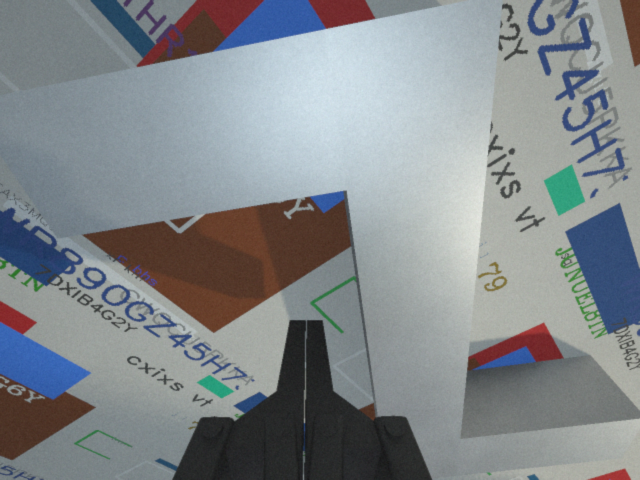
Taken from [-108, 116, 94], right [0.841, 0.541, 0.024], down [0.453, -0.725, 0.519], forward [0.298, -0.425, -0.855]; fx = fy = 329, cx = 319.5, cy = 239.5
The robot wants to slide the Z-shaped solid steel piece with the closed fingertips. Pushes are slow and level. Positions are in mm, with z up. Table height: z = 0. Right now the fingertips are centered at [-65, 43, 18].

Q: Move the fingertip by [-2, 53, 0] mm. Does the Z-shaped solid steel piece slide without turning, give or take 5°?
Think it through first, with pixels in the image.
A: The push goes from [305, 338] to [404, 214].
In the image, it goes mostly up.
The center of mass is at [407, 315]. Projected to the push's height, it's at [410, 324].
The push's line passes left of the center of mass.
Pushing up, left of the center of mass, turns it clockwise.
Answer: No.

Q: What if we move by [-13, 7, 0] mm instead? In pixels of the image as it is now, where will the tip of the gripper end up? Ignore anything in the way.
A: [282, 311]
